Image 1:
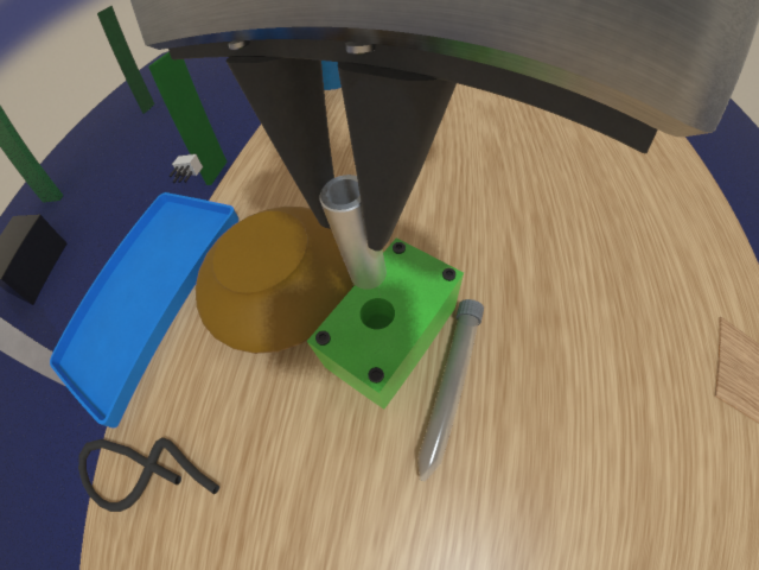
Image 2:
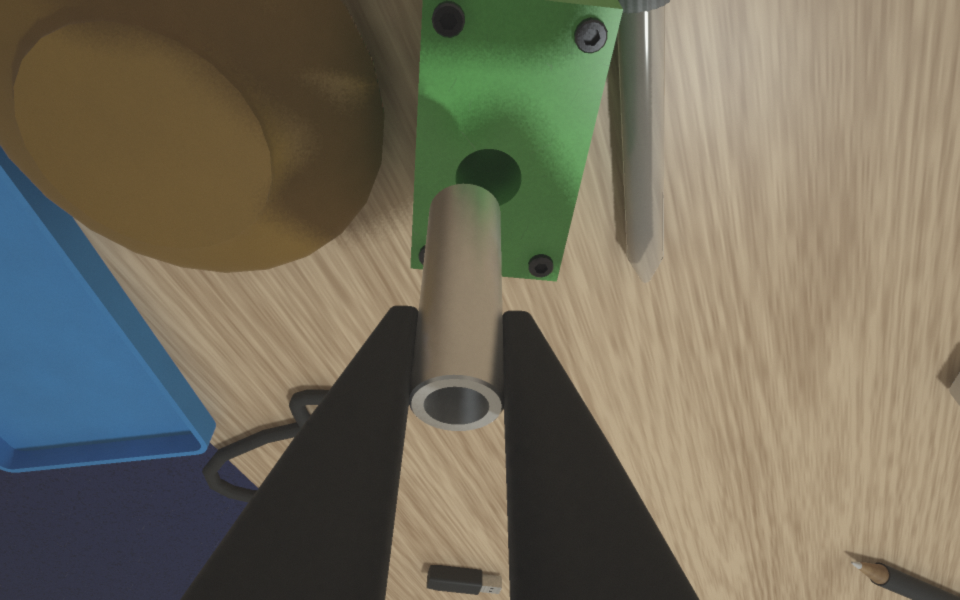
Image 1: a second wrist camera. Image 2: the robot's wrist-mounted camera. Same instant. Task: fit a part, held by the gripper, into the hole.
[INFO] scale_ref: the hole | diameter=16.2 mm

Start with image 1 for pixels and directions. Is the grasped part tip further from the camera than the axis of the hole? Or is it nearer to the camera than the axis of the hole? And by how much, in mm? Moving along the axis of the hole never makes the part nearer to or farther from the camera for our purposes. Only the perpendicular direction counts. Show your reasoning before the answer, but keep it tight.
Image 1: tip at [368, 273], hole at [377, 313]
Image 2: tip at [464, 213], hole at [488, 179]
Let g be the gap along the axis, d the offset away from image 1's camera, and s the offset to the right in image 1
s ≈ -0.9 mm
In image 1 it looks 16.9 mm out along the axis: 0.46 g + 0.89 d + 0.01 s = 16.9
In image 2 it looks 7.0 mm out along the axis: 0.49 g - 0.69 d - 0.53 s = 7.0
Solving: g = 23.2 mm, d = 7.0 mm
Answer: Further, 7.0 mm
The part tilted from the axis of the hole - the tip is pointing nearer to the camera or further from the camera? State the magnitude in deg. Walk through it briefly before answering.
If it were straight, the part would be seen about 34° from end-on
It's seen about 30° from end-on
Its back end leans 34 - 30 = 4° nearer to the camera, so its tip points further from the camera
Answer: Further, 4°
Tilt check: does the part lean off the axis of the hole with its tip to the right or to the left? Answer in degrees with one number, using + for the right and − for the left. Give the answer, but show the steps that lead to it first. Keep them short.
Tip at [368, 273]
30 mm back along its center line: [355, 229]
If it were straight, that would be at [359, 223]
The difference has a component of 5.4 px to the left
At about 2.97 px/mm, that's 5.4 / 2.97 = 1.8 mm
Its back end leans asin(1.8 / 30) = 3° that way, so its tip points to the right
Answer: +3
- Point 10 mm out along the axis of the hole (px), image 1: [375, 302]
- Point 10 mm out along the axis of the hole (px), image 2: [488, 200]
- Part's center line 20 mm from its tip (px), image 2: [462, 279]
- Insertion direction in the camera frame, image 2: [0.01, -0.65, 0.76]
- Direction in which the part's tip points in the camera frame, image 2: [0.02, -0.72, 0.70]
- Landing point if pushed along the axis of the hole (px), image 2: [467, 160]
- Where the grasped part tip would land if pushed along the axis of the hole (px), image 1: [373, 300]
